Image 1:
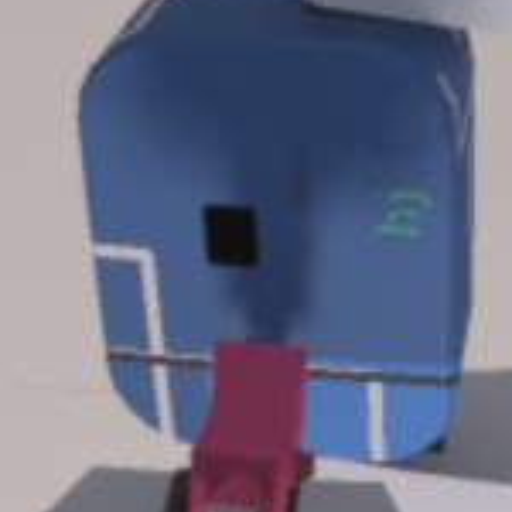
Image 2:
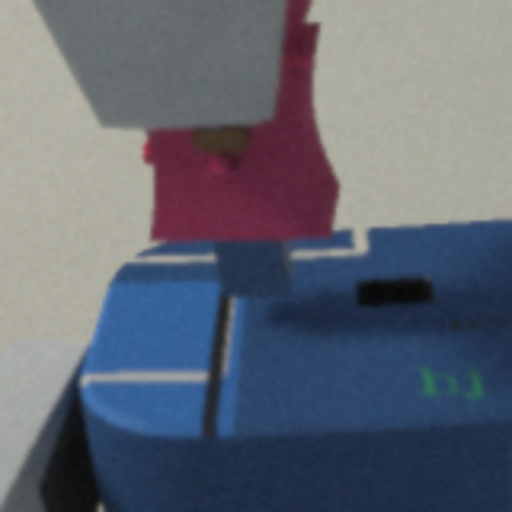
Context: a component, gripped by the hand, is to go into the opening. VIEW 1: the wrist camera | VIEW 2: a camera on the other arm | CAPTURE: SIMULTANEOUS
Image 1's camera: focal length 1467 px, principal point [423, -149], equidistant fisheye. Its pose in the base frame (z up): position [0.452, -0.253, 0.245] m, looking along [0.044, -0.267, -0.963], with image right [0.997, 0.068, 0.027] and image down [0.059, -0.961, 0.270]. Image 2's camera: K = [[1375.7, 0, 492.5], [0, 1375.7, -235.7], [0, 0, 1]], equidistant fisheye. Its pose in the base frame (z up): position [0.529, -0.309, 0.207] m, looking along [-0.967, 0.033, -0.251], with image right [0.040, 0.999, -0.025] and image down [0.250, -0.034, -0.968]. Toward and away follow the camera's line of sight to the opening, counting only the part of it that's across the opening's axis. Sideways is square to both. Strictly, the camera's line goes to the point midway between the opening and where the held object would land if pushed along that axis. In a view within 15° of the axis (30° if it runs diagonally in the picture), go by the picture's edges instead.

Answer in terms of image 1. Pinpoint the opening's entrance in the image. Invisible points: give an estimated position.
[230, 236]
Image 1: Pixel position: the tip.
[264, 360]
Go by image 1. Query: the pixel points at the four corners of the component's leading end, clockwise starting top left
[244, 334], [288, 338], [285, 385], [242, 381]
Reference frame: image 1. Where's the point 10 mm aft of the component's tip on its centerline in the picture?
[253, 438]
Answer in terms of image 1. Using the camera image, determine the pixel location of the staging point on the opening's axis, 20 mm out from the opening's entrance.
[163, 378]
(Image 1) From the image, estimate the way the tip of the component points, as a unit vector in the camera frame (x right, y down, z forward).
[0.00, -0.30, 0.95]
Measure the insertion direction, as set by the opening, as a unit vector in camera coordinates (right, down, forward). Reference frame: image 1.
[0.12, -0.26, 0.96]
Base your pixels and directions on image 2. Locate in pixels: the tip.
[258, 284]
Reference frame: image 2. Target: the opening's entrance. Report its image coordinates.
[395, 291]
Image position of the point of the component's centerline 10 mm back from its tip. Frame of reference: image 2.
[239, 167]
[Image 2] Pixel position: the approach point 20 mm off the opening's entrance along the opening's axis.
[380, 44]
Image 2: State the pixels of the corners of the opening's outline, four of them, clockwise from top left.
[357, 280], [429, 276], [433, 301], [359, 306]
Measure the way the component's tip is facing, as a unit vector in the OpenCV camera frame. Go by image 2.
[0.06, 0.97, 0.23]
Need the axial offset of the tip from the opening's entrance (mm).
3 mm
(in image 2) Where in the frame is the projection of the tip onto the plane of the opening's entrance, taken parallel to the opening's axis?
[261, 315]
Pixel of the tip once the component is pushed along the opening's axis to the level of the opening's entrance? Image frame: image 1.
[271, 342]
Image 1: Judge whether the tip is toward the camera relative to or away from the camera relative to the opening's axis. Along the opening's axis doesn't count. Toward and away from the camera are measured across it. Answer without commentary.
Away
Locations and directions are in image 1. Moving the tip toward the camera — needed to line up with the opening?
Yes
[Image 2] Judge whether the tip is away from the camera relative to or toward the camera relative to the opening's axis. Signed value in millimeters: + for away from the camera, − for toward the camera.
-2
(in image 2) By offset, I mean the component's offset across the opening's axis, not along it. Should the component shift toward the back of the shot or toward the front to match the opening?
Toward the back
